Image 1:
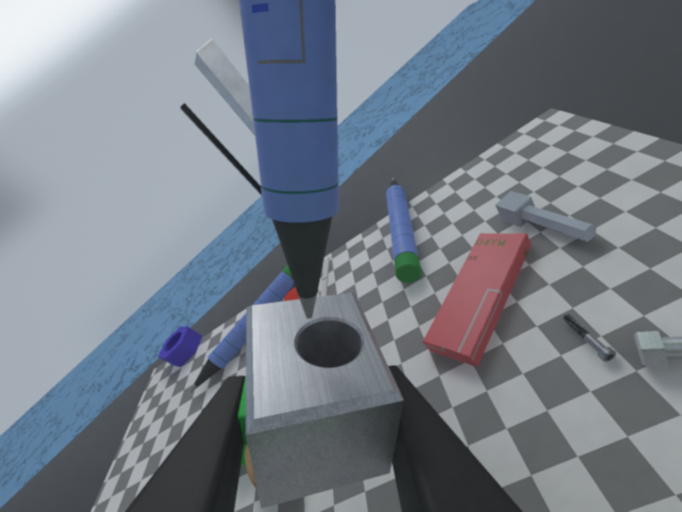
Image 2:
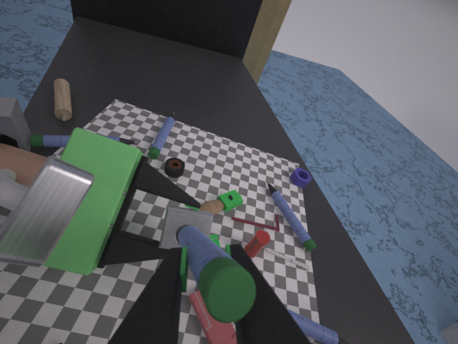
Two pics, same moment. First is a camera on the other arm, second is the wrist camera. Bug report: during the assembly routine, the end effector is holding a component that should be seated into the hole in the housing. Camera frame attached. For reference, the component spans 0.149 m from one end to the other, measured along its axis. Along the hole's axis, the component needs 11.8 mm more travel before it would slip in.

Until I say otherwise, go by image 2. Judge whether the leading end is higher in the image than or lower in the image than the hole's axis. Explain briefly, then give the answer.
Leading end at (185, 230), hole at (185, 235)
Gap along the axis ≈ 11.8 mm
Pushed straight in, it lands at (185, 229)
Its miss has a component of 6.5 px up in the image
Scale that way ≈ 1.0 px/mm
Offset = 6.5 / 1.0 = 6.5 mm
So: higher
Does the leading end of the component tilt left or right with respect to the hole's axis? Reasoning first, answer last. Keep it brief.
Leading end at (185, 230)
50 mm back along its center line: (192, 240)
If it were straight, that would be at (186, 240)
The difference has a component of 6.4 px right
At about 1.35 px/mm, that's 6.4 / 1.35 = 4.7 mm
Its tail end leans asin(4.7 / 50) = 5° that way, so its leading end points left
So: left
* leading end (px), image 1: (309, 316)
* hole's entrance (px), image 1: (329, 340)
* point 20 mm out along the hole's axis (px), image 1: (329, 288)
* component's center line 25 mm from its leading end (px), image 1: (303, 236)
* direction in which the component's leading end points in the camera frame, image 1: [0.00, 0.90, 0.43]
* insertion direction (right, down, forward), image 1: [-0.04, 0.86, 0.51]
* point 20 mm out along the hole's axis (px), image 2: (185, 239)
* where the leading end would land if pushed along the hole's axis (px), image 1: (310, 346)
